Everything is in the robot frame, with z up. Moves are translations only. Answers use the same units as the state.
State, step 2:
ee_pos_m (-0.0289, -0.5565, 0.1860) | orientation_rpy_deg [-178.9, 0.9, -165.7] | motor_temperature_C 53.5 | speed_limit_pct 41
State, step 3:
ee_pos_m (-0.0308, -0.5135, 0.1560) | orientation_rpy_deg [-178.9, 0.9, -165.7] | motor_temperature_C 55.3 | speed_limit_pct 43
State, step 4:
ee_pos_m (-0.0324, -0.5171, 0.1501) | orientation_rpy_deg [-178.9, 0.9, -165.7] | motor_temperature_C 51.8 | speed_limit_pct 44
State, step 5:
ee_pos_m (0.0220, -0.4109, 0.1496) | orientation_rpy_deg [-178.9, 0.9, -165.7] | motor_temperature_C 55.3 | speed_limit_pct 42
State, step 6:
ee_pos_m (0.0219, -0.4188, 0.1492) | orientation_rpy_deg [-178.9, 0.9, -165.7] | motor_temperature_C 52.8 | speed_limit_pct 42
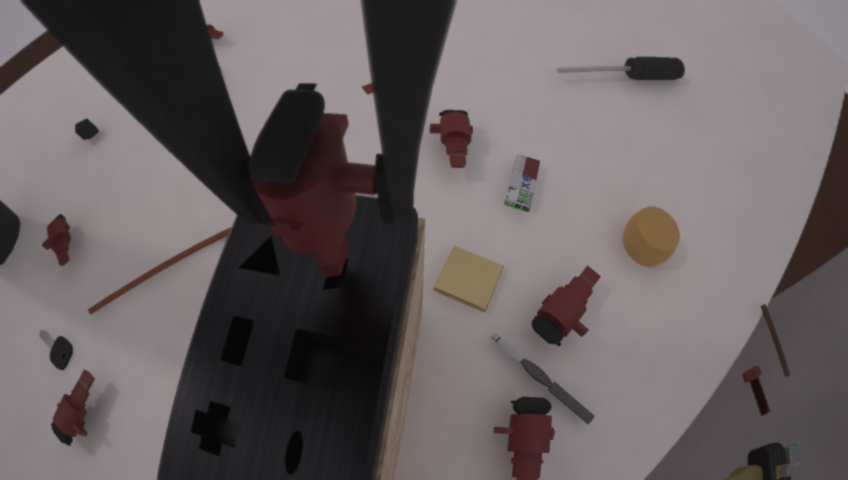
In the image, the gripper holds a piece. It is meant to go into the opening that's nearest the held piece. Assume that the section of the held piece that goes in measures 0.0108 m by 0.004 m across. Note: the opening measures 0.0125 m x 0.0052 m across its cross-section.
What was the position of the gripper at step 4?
(-0.0324, -0.5171, 0.1501)
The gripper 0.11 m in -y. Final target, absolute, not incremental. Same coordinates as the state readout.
(0.0219, -0.5288, 0.1492)
